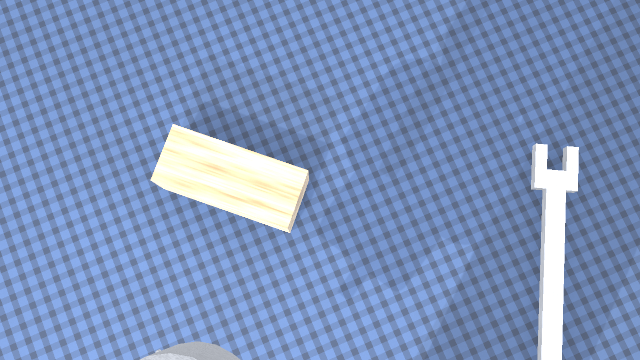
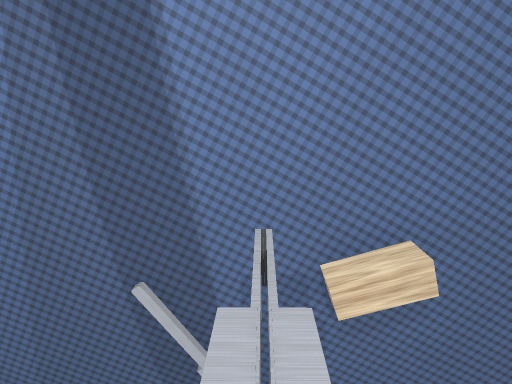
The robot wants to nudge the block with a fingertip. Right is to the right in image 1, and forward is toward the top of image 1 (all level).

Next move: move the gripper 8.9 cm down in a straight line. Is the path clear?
Yes
